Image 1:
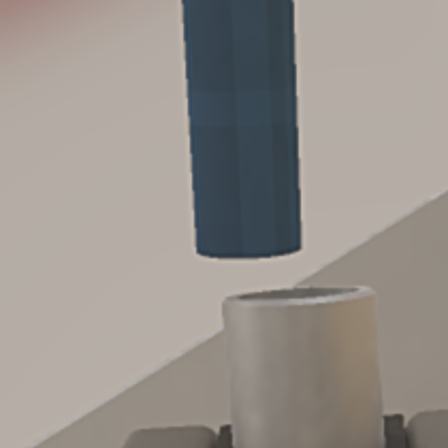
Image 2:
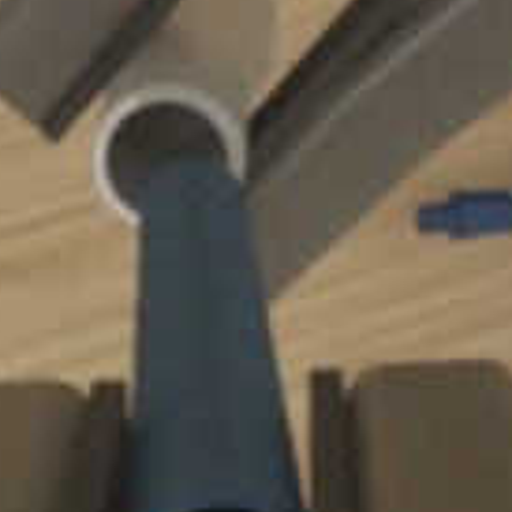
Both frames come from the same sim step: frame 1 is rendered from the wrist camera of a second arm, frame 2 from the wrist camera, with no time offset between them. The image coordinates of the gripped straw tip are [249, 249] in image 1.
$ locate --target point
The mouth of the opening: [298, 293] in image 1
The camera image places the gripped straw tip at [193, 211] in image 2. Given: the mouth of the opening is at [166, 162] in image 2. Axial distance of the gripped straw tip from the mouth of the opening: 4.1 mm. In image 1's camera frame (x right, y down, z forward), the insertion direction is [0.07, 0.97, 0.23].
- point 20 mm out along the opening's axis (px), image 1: [281, 59]
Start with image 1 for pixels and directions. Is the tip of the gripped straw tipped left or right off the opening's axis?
left
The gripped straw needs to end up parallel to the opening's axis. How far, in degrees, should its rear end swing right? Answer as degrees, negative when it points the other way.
-1.9
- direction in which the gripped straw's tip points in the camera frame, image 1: [0.03, 0.94, 0.34]
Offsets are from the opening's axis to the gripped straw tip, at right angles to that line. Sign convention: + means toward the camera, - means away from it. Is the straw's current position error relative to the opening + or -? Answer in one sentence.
The error is -.
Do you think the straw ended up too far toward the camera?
No
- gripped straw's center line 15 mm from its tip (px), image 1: [241, 74]
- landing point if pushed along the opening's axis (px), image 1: [252, 295]
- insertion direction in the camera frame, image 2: [0.02, -0.39, 0.92]
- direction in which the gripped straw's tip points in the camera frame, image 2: [-0.03, -0.28, 0.96]
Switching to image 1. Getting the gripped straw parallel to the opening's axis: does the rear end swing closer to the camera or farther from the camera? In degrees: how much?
farther, 6.7°
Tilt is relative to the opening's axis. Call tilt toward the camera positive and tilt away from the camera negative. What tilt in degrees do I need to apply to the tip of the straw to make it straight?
+6.7°
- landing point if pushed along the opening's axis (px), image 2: [195, 199]
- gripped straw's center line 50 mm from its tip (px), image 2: [202, 323]
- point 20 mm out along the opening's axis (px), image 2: [155, 223]
